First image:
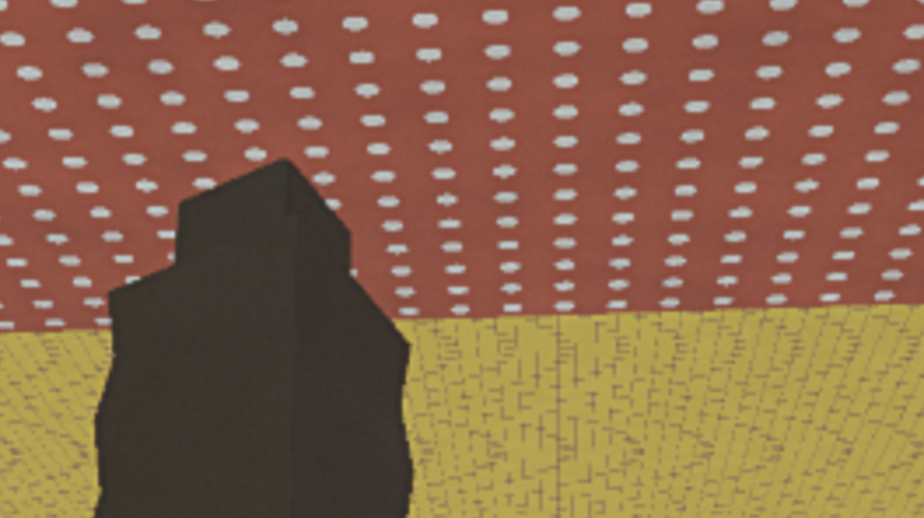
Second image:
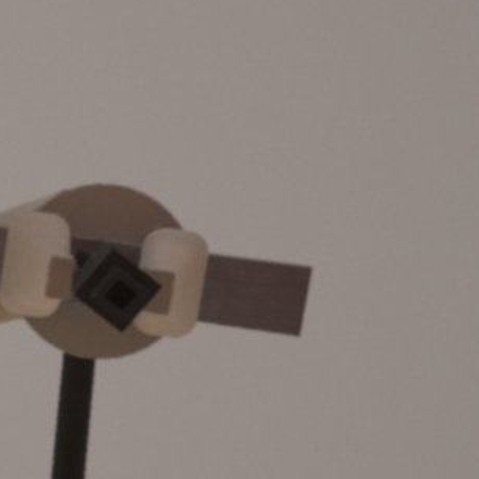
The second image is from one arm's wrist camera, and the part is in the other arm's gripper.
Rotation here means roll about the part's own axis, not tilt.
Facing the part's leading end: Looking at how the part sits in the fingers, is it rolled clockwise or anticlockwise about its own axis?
clockwise
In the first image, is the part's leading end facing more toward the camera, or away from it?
away
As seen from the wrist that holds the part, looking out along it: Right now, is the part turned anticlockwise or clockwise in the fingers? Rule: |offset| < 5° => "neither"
anticlockwise
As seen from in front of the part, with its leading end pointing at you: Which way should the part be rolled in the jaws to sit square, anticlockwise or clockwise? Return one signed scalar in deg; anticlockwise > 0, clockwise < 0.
31
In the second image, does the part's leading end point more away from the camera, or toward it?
toward
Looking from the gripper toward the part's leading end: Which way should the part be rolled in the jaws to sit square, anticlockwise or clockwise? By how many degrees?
31° clockwise
